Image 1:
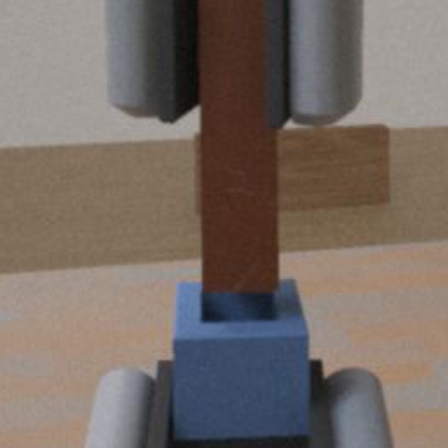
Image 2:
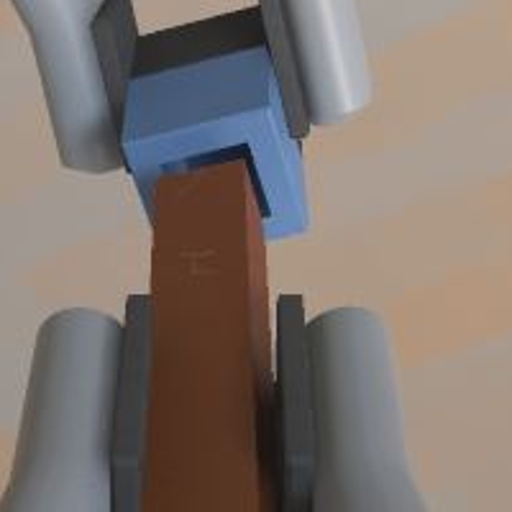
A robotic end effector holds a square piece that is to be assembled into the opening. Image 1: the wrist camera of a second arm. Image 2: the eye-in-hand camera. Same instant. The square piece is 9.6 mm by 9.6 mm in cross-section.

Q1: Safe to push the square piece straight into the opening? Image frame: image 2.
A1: No. Swing the square piece's tail end 4° closer to the camera, pivoting on its tip. Roll it 2° counterclockwise, as seen from its tail end. Shift the square piece 0.6 mm right and 1.3 mm farther from the camera. Then guide it straight in.
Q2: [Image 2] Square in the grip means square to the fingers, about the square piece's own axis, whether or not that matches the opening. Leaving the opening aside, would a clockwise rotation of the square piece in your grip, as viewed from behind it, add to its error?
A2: No
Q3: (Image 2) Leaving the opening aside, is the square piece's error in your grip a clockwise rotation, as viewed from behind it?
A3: No
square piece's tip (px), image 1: (240, 279)
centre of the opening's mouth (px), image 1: (238, 304)
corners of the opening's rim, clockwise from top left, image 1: (200, 290), (273, 287), (279, 320), (200, 323)
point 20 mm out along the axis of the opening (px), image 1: (237, 155)
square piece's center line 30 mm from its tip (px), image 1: (237, 47)
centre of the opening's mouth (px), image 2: (216, 190)
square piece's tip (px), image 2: (210, 203)
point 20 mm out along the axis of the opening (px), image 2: (214, 320)
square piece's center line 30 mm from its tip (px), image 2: (212, 442)
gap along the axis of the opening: 4.0 mm
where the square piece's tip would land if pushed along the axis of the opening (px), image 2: (211, 180)
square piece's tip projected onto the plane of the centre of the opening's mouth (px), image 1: (240, 309)
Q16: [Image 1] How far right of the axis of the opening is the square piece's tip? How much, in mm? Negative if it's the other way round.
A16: 0.3
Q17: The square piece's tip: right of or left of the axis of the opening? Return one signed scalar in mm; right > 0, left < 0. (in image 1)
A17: 0.3
